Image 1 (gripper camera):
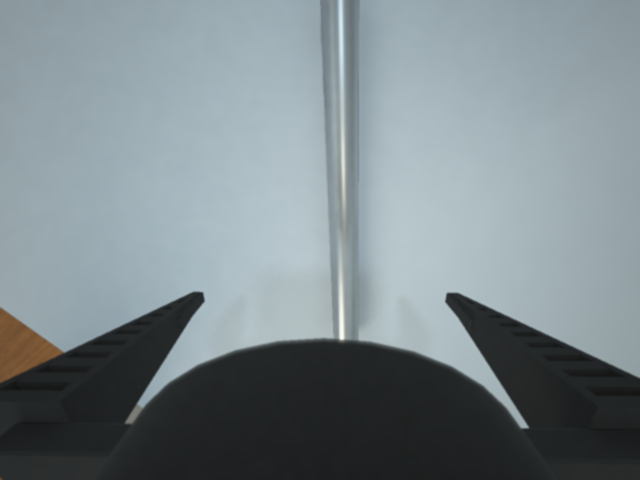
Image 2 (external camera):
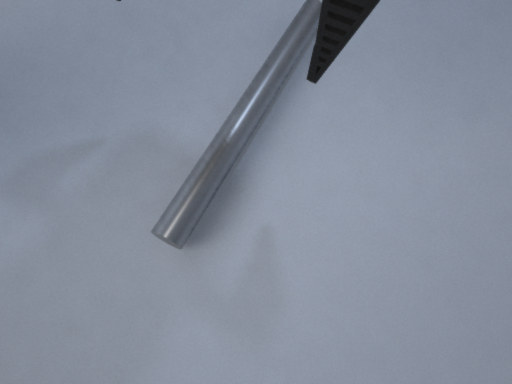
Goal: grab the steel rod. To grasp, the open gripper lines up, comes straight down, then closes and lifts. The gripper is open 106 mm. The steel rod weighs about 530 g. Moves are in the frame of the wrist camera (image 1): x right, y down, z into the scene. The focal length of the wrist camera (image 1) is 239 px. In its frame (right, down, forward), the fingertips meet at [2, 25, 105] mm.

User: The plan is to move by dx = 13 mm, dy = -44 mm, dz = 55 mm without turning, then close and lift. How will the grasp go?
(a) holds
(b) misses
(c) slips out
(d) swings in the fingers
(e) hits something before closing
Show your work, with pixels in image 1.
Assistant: Open fingertips: [263, 212] and [422, 211]
Their height above the table: 8 mm
Way in: clear.
The fingers overlap it by 12 mm from their tips.
Width at the pads: 19 mm
Once gripped, the pads press on it head-on.
Weight: about 530 g
Center of mass: [343, 212], 1 mm horizontally from the middle of where it's gripped
The pads can hold that.
Answer: a
